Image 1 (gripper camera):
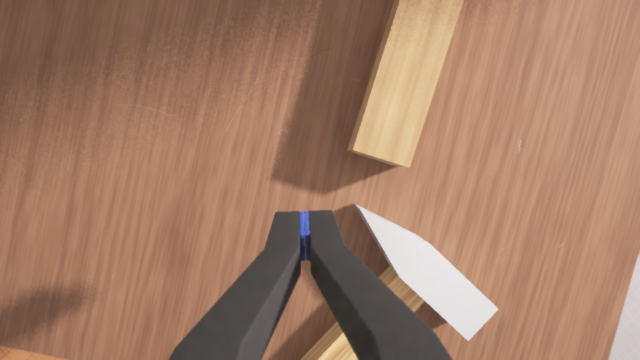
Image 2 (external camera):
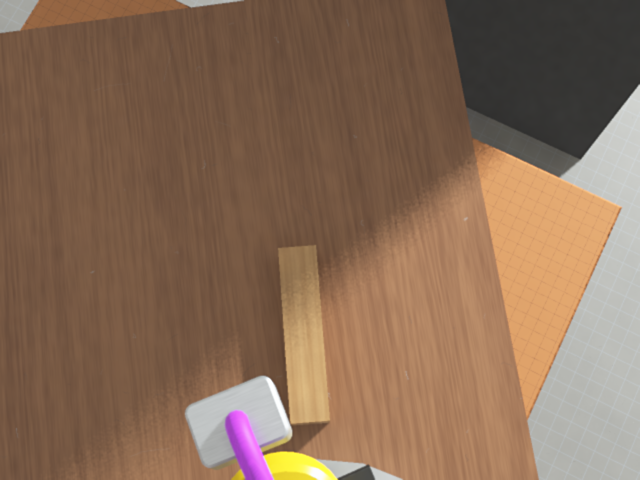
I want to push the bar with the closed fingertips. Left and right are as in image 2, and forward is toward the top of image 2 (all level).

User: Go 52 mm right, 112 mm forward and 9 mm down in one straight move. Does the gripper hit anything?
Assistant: No.
